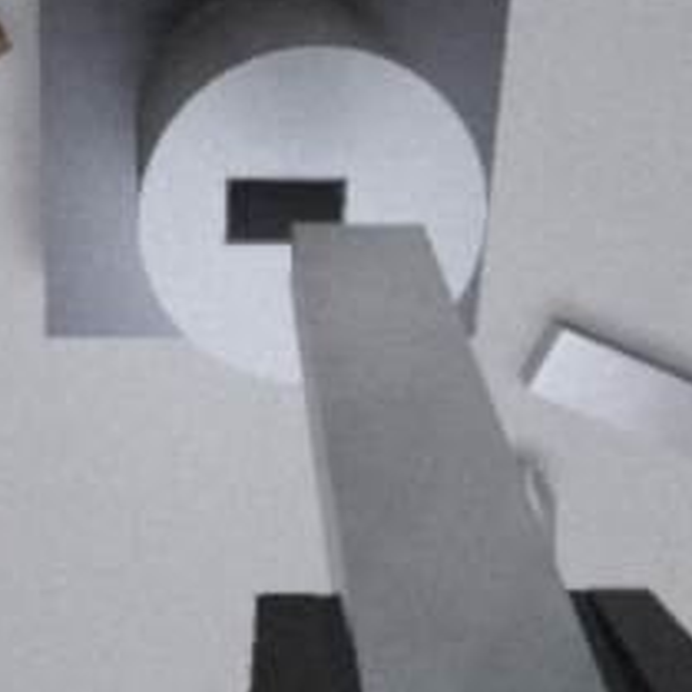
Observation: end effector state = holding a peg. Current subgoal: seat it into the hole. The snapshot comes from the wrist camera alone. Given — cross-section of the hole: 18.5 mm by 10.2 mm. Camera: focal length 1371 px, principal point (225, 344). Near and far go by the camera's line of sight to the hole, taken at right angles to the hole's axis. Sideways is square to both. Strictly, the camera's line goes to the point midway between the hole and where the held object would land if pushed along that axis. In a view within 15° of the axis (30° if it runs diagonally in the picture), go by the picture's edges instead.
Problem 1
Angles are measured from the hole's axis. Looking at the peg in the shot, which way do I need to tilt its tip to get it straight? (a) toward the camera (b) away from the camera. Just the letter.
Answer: b

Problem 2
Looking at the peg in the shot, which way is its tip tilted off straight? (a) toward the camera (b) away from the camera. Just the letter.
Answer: a

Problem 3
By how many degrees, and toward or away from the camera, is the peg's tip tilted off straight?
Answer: 2 degrees, toward the camera.

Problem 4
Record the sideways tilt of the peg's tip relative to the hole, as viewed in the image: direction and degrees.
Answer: Right, 4°

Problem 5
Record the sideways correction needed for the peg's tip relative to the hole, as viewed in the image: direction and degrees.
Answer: Left, 4°

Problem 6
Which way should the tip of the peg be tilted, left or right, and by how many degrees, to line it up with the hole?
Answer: Left, 4 degrees

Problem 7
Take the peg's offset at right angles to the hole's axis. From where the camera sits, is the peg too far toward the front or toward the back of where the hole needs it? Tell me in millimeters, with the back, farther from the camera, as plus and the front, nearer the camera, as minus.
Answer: -2 mm

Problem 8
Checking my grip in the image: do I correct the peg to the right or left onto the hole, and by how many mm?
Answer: Left, 7 mm

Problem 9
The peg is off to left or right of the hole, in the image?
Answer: Right

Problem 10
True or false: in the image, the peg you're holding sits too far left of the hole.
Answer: False
